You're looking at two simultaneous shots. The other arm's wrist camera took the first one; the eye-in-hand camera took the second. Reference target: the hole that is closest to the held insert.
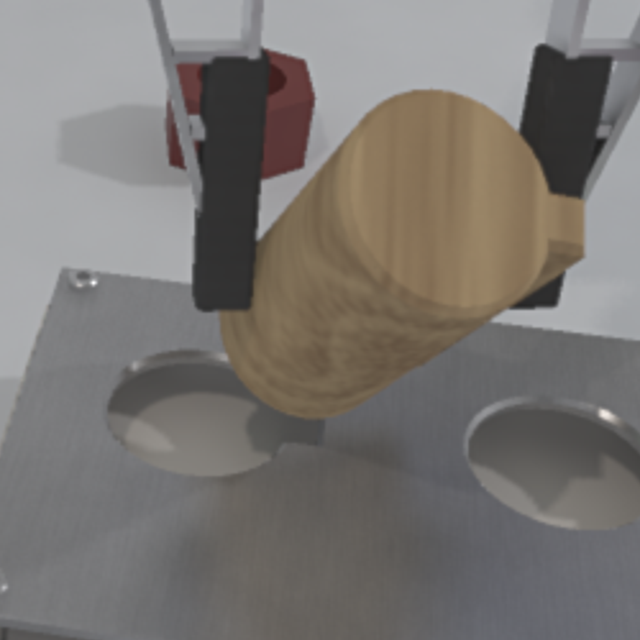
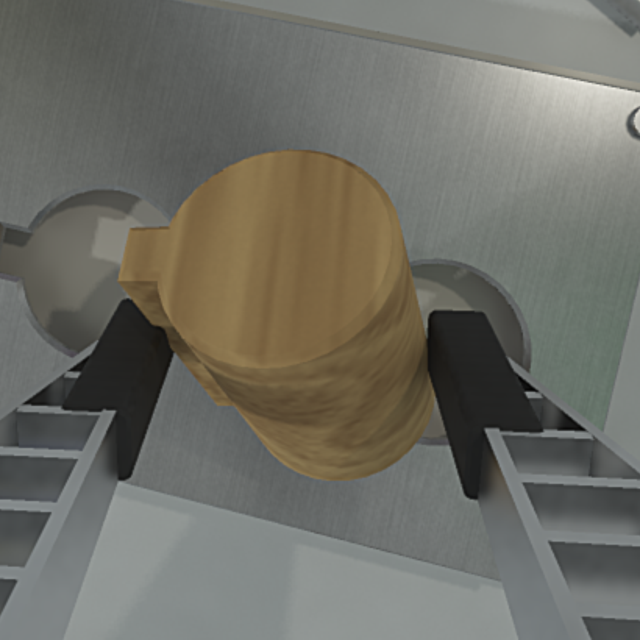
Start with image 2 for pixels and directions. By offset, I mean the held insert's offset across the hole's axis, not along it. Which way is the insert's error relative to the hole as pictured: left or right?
Left

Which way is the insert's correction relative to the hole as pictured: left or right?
Right

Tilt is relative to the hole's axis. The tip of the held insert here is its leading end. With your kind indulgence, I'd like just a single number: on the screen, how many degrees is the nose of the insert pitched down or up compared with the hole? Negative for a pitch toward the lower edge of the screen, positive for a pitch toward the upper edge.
-32°

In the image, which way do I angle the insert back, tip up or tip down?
Tip up

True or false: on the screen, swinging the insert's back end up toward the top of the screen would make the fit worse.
True

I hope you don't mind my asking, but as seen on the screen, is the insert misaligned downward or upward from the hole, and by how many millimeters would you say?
Downward, 4.6 mm

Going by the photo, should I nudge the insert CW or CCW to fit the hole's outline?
Nudge it 11° CW.

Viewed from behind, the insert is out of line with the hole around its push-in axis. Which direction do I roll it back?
Clockwise

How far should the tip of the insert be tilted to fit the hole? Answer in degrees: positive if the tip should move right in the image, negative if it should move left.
-11°

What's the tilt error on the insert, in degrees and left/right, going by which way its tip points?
11° right
